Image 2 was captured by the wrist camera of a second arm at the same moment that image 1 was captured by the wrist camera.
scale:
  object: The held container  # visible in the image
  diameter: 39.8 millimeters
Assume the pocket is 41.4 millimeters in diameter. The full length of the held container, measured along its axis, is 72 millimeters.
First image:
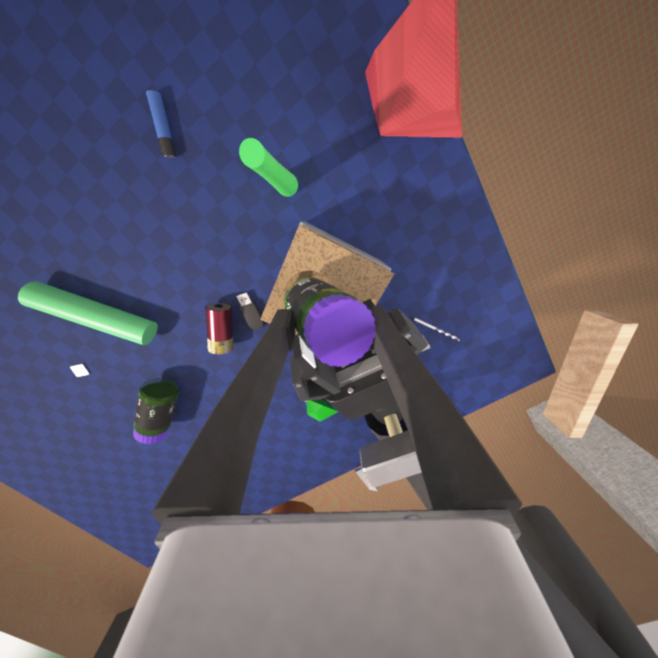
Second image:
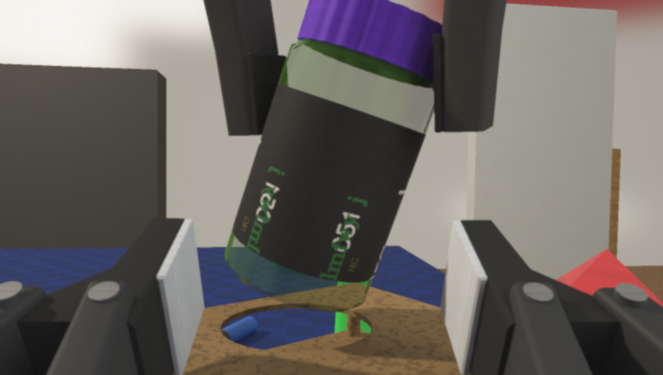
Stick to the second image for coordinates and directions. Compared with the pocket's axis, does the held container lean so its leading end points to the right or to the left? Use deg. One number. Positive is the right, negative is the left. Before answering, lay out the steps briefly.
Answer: Leading end at (294, 279)
50 mm back along its center line: (354, 102)
If it were straight, that would be at (296, 94)
The difference has a component of 57.3 px to the right
At about 3.81 px/mm, that's 57.3 / 3.81 = 15.0 mm
Its back end leans asin(15.0 / 50) = 17° that way, so its leading end points to the left
So: -17

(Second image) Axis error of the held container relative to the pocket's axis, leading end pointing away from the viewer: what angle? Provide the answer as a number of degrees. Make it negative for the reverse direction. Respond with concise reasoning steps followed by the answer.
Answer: If it were straight, the held container would be seen about 77° from end-on
It's seen about 70° from end-on
Its back end leans 77 - 70 = 7° toward the viewer, so its leading end points away from the viewer
So: 7

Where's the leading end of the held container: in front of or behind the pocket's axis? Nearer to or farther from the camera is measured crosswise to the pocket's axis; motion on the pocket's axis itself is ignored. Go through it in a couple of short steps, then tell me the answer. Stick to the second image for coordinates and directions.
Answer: The second image: leading end at (294, 279), pocket at (297, 323)
The first image: leading end at (308, 302), pocket at (309, 295)
Let g be the gap along the axis, d the offset away from the second image's camera, and s the offset to the right in the second image
s ≈ -0.9 mm
In the second image it looks 11.7 mm out along the axis: 0.95 g + 0.31 d = 11.7
In the first image it looks 5.1 mm out along the axis: 0.27 g - 0.67 d - 0.69 s = 5.1
Solving: g = 12.8 mm, d = -1.5 mm
So: In front
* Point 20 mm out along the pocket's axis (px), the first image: (308, 303)
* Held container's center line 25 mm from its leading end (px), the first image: (318, 310)
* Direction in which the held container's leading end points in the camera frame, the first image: [-0.33, -0.32, 0.89]
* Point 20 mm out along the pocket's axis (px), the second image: (297, 251)
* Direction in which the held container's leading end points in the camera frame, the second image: [-0.32, 0.94, 0.14]
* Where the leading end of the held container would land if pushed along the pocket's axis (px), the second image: (293, 325)
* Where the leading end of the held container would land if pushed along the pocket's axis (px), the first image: (309, 297)

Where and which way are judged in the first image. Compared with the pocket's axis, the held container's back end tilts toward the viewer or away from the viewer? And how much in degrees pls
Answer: 8° toward

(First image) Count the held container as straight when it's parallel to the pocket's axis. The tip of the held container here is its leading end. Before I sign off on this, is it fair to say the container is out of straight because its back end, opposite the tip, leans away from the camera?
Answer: No

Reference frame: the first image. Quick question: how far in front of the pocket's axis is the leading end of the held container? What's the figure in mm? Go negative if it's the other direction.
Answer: -1.7
